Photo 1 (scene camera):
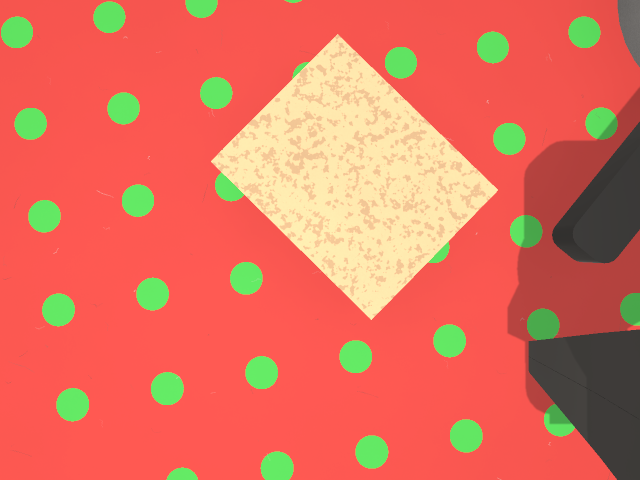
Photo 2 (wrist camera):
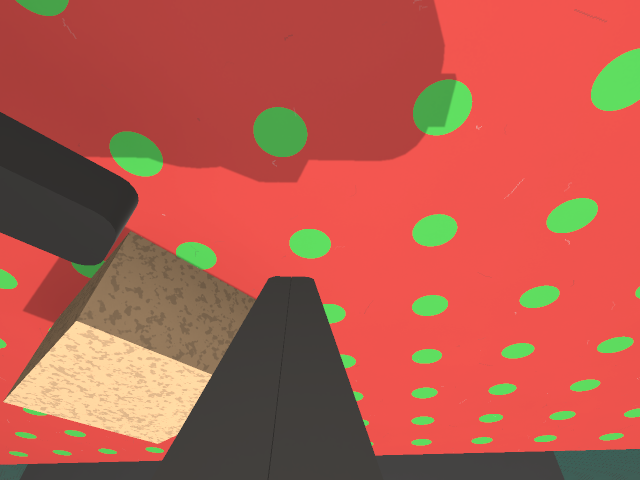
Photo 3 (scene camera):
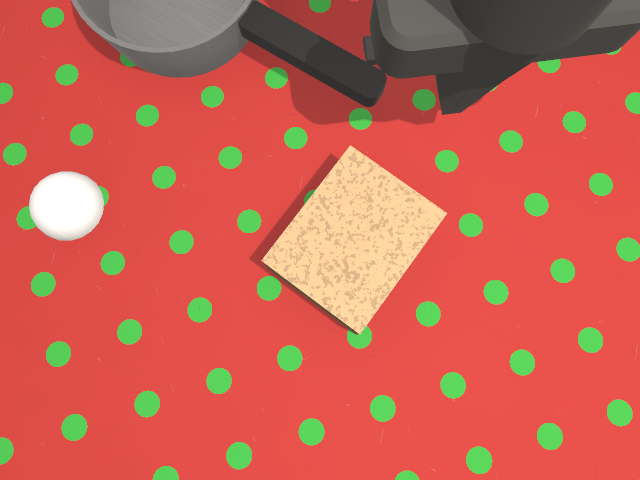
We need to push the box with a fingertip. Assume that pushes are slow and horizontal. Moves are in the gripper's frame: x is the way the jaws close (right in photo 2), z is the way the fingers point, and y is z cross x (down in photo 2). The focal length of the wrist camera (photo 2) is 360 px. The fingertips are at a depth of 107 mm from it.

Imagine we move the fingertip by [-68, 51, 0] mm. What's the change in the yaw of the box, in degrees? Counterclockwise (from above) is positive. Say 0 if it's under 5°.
12
